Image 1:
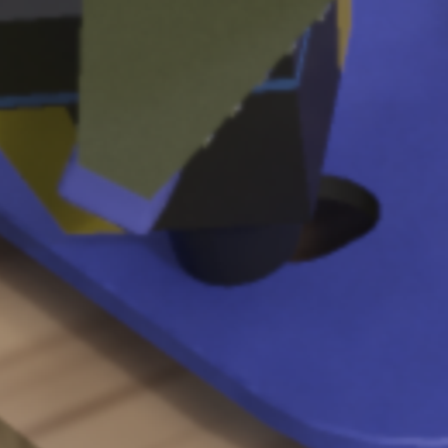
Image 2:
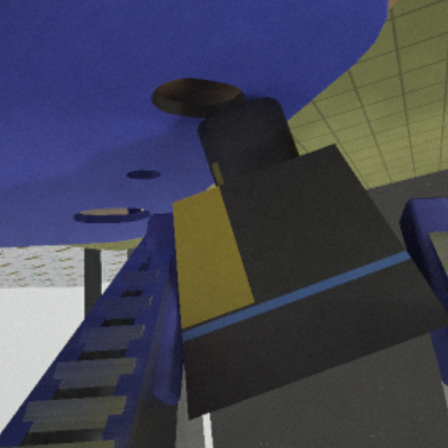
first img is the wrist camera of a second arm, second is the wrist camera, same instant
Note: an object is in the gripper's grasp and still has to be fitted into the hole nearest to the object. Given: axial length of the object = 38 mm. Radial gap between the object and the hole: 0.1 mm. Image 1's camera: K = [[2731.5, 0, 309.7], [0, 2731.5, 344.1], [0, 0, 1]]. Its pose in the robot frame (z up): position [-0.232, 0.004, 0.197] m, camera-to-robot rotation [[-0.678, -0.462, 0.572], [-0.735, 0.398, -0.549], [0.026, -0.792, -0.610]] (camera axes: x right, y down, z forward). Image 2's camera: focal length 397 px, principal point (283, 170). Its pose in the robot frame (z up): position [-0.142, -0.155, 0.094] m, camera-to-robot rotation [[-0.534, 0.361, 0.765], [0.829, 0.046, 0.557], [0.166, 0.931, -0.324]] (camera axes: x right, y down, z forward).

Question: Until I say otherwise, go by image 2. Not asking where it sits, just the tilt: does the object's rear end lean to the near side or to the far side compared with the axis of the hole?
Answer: Far side
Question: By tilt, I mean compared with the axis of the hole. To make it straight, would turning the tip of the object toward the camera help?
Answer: No
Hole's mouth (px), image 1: (301, 217)
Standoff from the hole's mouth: 0.002 m
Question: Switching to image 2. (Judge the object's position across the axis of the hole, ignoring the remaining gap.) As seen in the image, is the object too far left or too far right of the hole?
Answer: Too far right
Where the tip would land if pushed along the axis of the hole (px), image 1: (242, 245)
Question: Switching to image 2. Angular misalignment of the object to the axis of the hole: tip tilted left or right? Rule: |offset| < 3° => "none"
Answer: Left
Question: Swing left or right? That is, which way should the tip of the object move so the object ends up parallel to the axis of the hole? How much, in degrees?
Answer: 11° right
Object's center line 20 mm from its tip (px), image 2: (278, 228)
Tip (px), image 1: (242, 228)
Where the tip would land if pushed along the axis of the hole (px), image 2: (236, 106)
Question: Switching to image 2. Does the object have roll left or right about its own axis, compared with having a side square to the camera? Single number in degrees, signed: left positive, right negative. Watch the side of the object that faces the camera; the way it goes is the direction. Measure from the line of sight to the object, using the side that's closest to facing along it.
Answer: 4
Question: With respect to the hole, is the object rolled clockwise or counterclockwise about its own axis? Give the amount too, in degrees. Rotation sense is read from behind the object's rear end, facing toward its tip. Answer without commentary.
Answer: 38° counterclockwise
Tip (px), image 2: (238, 115)
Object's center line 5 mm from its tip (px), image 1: (229, 186)
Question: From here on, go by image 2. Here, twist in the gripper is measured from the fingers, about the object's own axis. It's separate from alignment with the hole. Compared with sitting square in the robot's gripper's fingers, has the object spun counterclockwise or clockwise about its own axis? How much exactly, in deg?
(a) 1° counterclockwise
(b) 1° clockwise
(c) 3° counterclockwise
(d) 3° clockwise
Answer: c
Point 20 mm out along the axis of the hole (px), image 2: (213, 221)
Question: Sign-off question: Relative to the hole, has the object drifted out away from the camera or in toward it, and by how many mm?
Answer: Out away from the camera, 3 mm
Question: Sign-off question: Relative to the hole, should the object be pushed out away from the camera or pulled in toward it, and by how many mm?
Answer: In toward the camera, 3 mm
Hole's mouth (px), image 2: (199, 100)
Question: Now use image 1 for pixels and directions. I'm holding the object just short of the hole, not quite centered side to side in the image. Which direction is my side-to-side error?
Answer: Leftward.
